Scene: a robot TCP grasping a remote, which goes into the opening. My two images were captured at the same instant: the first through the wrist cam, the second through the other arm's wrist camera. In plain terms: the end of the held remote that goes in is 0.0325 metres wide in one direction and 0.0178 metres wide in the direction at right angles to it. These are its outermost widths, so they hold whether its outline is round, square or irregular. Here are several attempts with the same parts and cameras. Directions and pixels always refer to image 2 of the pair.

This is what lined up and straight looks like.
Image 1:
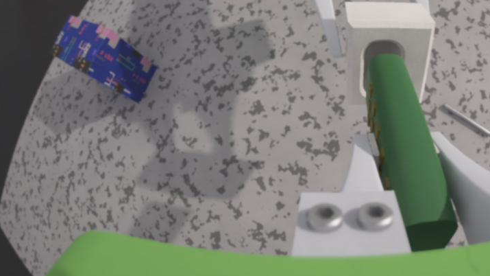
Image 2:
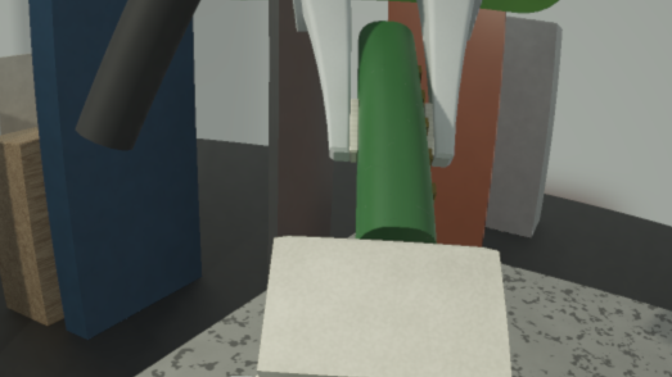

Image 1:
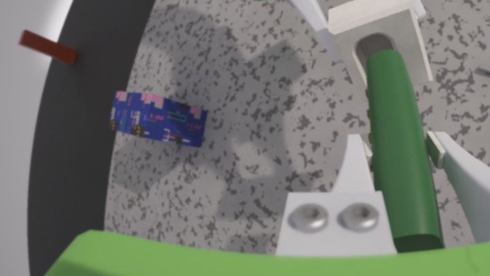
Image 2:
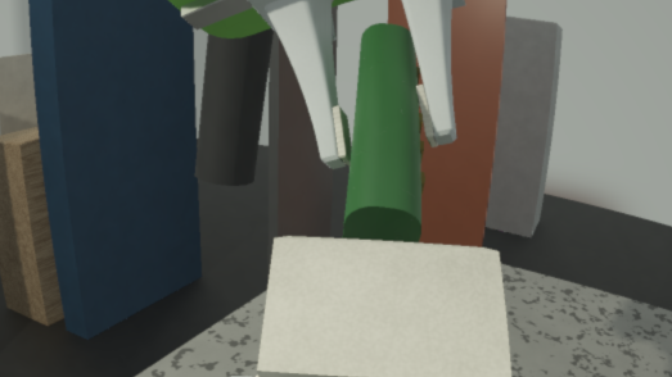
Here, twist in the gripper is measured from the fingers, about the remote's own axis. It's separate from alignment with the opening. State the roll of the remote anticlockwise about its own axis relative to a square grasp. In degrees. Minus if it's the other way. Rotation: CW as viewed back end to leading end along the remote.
24
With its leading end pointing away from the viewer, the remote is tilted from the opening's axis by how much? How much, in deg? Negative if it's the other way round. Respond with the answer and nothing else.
-3
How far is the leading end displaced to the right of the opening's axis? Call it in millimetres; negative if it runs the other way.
-3.5
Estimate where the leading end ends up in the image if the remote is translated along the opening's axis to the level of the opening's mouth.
(378, 304)

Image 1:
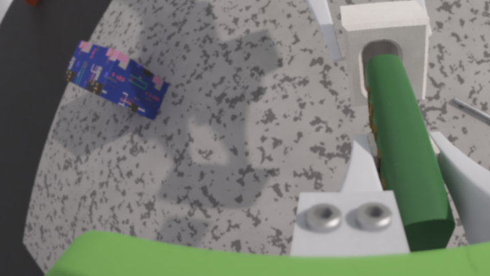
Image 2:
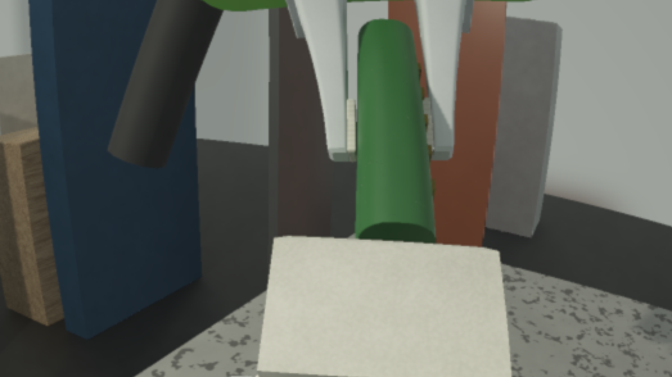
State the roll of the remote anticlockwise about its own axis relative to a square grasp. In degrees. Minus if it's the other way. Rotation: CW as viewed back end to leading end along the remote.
6
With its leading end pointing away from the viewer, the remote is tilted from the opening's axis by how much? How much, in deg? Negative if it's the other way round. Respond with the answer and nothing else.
0
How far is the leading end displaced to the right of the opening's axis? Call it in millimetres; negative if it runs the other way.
-0.1
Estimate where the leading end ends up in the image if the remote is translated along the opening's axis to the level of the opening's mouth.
(392, 305)

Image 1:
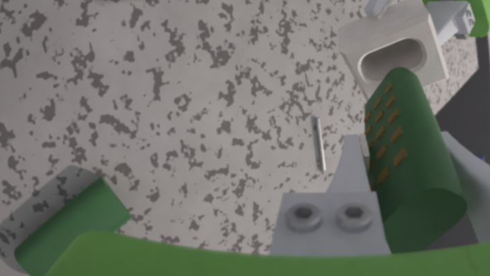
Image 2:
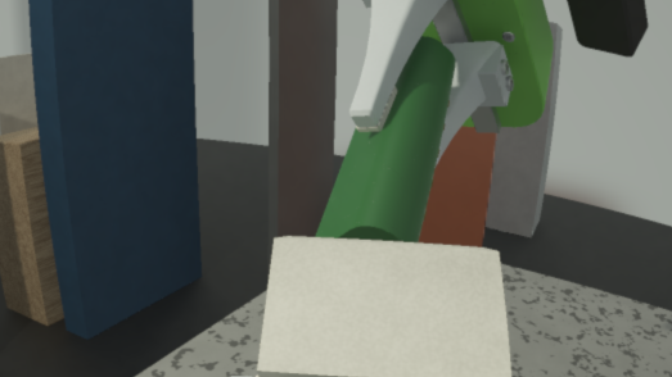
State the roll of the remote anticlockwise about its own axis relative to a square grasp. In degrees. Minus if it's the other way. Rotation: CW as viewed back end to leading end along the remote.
-31
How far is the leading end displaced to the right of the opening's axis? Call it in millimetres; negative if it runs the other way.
-8.8
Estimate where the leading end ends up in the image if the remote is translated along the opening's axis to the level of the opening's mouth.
(355, 317)

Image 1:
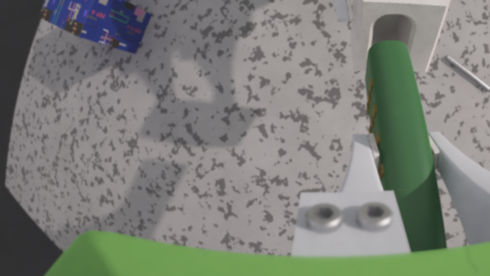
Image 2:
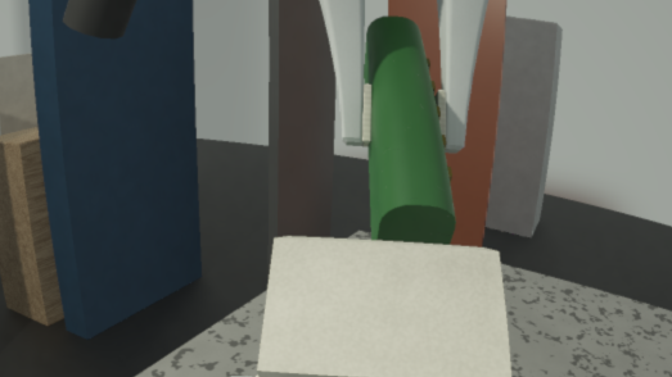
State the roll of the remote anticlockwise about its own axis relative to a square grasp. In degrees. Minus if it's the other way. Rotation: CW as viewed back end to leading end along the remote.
0
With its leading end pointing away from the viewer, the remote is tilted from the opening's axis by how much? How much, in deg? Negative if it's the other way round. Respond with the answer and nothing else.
-1
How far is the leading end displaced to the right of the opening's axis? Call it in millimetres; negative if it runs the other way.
4.6
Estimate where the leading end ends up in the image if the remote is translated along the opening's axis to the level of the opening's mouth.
(413, 306)
